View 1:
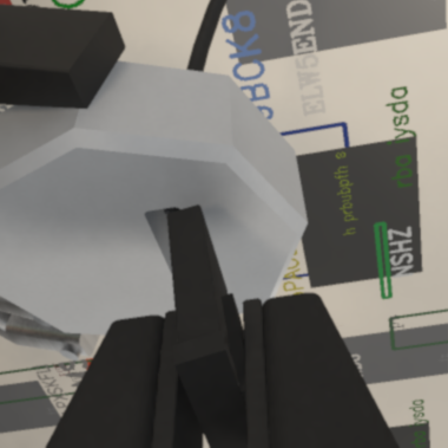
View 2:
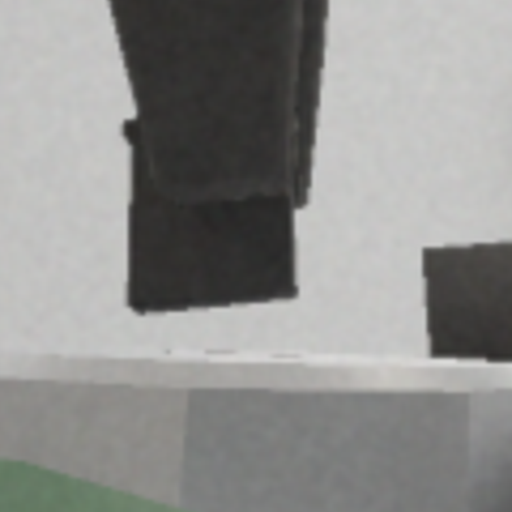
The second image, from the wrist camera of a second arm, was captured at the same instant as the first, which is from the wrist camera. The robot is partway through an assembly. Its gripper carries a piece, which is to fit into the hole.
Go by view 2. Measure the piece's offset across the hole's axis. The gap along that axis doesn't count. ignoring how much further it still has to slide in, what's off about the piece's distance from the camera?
it's too far
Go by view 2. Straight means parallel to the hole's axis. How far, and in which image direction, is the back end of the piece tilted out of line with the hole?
6° to the left
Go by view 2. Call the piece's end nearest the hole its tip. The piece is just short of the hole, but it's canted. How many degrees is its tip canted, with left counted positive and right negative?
-6°
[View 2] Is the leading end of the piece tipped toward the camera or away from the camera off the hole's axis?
toward
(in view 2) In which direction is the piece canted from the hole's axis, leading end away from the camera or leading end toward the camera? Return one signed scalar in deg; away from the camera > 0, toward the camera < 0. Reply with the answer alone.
-10
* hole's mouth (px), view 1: x=176, y=245
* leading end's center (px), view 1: x=198, y=252
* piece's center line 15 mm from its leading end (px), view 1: x=213, y=359
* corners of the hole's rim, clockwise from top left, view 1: x=143, y=212, x=178, y=206, x=206, y=275, x=174, y=280
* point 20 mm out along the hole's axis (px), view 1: x=169, y=398
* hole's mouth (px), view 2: x=249, y=353
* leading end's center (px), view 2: x=213, y=303
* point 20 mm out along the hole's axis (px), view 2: x=265, y=152
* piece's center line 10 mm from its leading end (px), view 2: x=213, y=210
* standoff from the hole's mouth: 4.8 mm
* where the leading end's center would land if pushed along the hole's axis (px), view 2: x=209, y=351
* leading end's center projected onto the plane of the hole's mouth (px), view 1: x=198, y=221
